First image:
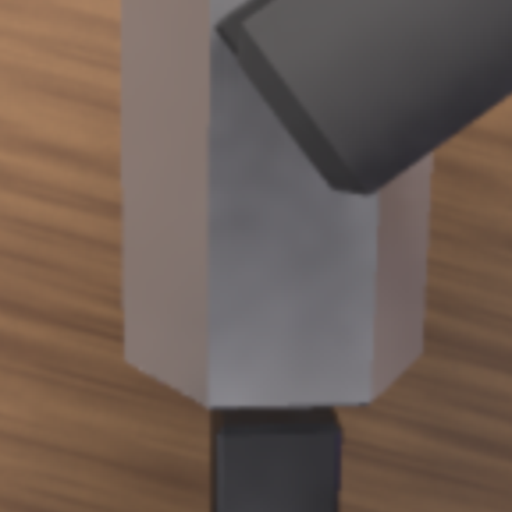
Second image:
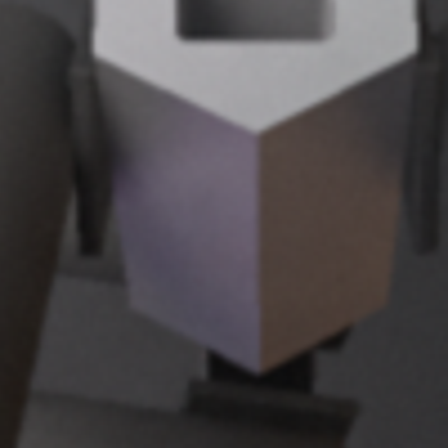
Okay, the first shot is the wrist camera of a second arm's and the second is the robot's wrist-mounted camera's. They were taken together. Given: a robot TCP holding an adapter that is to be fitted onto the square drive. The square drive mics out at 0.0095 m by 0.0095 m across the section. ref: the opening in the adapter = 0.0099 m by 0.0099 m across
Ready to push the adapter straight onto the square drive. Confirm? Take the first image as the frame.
Yes. It's lined up and straight, so push it straight on.
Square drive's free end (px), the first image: (274, 403)
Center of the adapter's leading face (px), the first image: (274, 360)
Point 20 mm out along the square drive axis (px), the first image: (278, 148)
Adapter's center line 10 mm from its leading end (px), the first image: (277, 234)
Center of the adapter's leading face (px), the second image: (257, 243)
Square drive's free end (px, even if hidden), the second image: (258, 263)
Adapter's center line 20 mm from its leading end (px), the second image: (256, 113)
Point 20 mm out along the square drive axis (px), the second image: (256, 139)
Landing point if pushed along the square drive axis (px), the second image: (258, 263)
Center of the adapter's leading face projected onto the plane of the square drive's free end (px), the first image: (274, 403)

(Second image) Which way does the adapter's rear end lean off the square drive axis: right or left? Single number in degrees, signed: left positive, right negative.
0
